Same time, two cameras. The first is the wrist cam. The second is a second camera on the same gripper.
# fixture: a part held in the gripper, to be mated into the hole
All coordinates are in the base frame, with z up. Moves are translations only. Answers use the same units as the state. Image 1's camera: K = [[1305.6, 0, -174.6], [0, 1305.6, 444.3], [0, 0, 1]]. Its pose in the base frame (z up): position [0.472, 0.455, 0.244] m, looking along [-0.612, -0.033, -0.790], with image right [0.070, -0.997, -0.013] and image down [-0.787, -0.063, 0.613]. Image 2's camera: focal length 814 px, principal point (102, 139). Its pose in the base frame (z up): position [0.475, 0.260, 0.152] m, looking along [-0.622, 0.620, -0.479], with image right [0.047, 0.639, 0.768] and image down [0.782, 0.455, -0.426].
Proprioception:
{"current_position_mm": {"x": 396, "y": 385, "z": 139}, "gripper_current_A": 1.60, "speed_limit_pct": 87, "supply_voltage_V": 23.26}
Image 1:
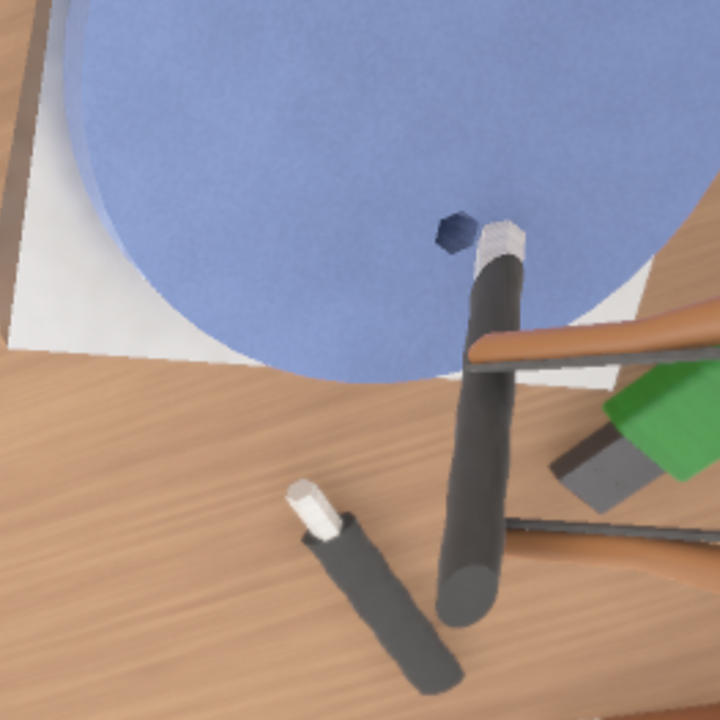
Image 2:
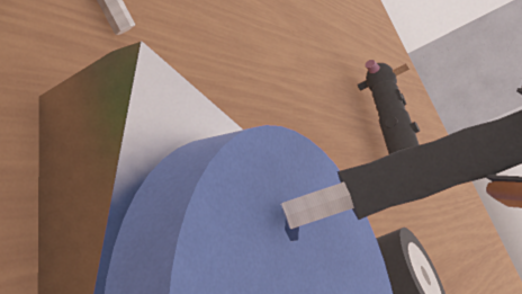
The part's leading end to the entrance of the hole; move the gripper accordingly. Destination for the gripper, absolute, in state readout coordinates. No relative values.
{"x": 395, "y": 390, "z": 138}
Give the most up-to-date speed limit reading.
87%
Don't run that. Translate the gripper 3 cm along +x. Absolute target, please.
{"x": 426, "y": 385, "z": 139}
